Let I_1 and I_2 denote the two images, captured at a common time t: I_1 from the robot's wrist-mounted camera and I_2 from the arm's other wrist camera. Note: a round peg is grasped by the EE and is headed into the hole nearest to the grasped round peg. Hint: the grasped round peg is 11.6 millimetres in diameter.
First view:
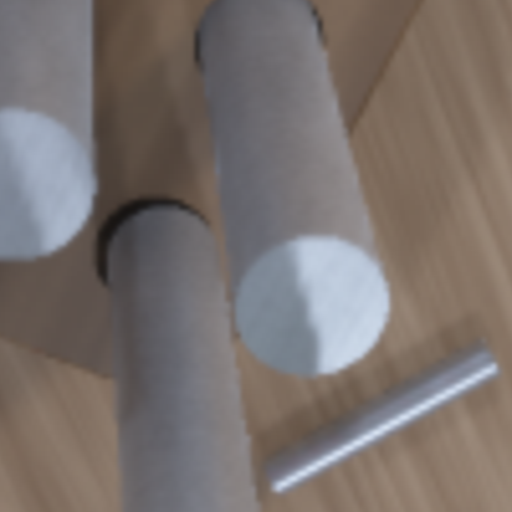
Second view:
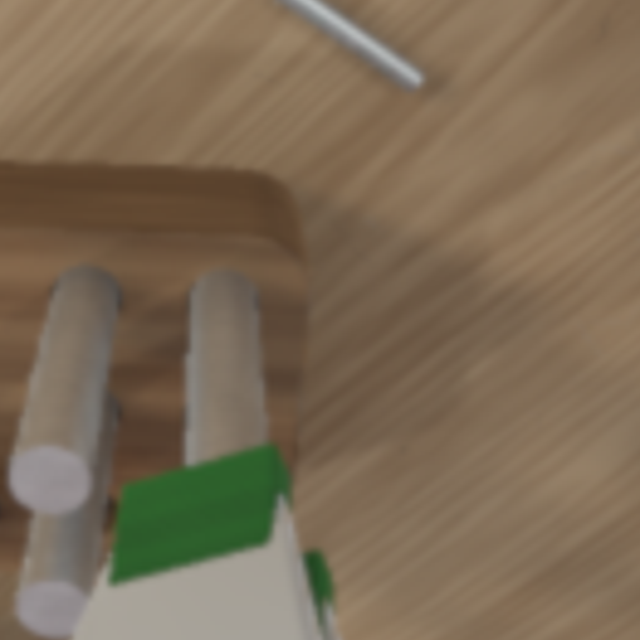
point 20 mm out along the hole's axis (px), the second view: (223, 357)
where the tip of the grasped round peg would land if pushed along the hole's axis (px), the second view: (223, 297)
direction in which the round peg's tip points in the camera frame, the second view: [0.04, -0.54, 0.84]
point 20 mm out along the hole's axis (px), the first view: (160, 343)

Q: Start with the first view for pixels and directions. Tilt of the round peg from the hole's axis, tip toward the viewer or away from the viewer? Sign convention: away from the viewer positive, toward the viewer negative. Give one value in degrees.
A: -1
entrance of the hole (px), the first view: (154, 253)
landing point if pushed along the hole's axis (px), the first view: (163, 257)
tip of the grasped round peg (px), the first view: (163, 258)
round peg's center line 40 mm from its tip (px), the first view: (184, 460)

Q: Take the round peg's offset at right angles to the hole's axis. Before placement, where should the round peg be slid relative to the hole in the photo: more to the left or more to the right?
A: It should be slid more to the left.
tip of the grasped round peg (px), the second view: (223, 297)
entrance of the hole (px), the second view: (223, 302)
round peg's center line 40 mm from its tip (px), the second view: (226, 414)

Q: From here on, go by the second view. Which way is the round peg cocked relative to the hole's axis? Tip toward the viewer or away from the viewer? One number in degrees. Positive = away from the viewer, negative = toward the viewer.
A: +1
